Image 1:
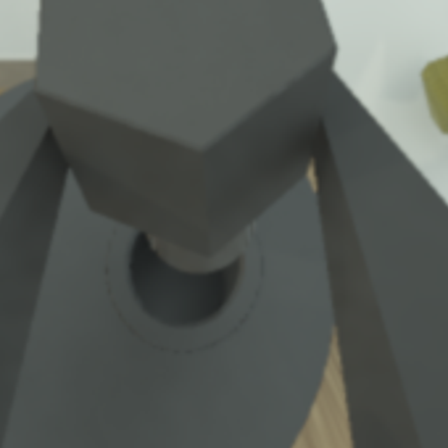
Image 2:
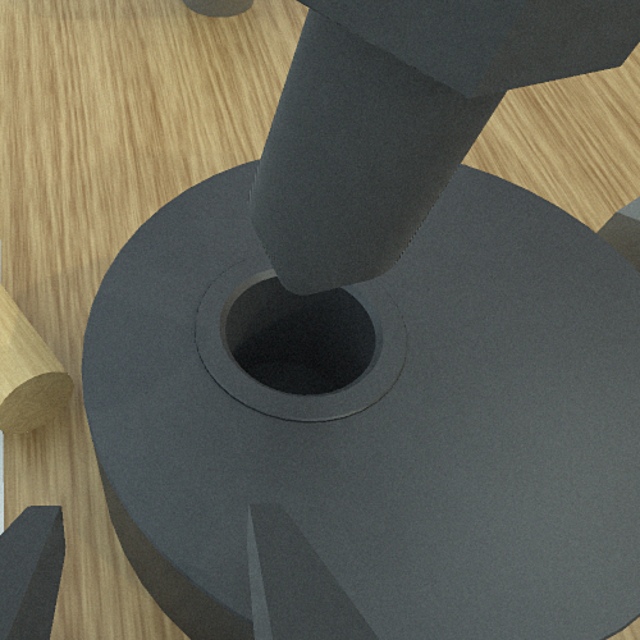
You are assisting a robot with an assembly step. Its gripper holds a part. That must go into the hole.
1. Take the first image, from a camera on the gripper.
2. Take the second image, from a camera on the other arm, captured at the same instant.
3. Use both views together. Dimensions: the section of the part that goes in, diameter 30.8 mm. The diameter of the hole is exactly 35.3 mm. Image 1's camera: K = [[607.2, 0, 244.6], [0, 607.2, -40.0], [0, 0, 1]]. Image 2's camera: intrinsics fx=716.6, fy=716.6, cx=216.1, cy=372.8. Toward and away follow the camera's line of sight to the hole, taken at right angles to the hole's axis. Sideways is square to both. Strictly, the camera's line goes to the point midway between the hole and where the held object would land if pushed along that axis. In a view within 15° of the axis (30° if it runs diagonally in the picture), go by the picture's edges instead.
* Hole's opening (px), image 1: (186, 259)
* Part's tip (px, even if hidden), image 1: (202, 234)
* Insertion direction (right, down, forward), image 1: [-0.19, 0.64, 0.74]
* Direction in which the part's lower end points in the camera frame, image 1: [-0.02, 0.67, 0.74]
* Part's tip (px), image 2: (299, 277)
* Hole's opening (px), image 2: (301, 327)
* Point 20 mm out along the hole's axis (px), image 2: (313, 269)
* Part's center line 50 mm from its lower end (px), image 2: (395, 73)
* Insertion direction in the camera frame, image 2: [-0.03, 0.56, 0.83]
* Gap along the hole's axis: 1.91 cm
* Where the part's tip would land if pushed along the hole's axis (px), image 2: (288, 332)
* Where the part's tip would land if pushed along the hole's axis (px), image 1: (194, 252)
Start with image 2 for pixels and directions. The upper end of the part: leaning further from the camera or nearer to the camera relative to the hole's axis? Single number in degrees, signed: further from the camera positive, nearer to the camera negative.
-1
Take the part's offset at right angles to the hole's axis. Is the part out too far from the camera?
No
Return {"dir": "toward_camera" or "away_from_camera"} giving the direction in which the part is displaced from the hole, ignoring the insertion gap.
{"dir": "toward_camera"}
